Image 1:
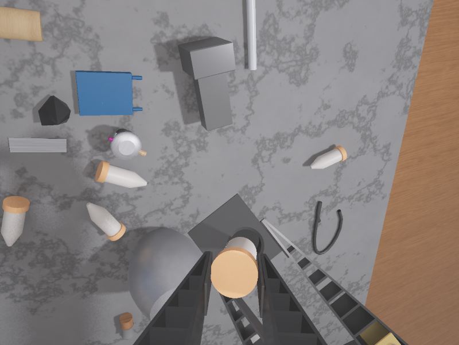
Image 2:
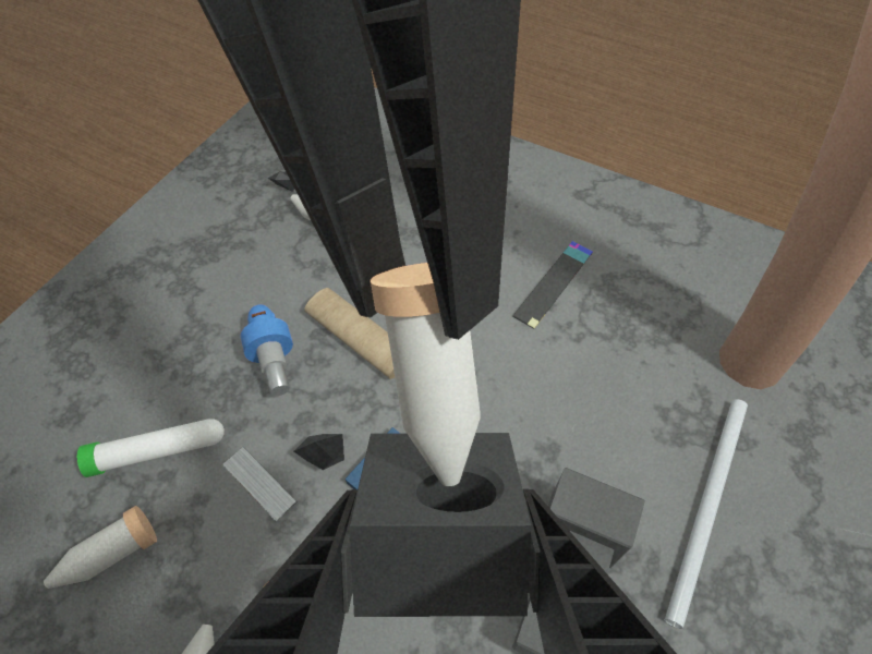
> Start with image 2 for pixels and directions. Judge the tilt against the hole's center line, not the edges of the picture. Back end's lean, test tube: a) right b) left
b
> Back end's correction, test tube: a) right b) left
a
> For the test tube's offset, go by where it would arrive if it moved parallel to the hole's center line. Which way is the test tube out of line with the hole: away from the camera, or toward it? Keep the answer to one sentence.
It is out of line away from the camera.
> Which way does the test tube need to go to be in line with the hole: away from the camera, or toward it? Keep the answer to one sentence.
It needs to go toward the camera.
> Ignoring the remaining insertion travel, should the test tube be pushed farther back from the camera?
No.
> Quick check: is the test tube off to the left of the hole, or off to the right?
It's off to the left.
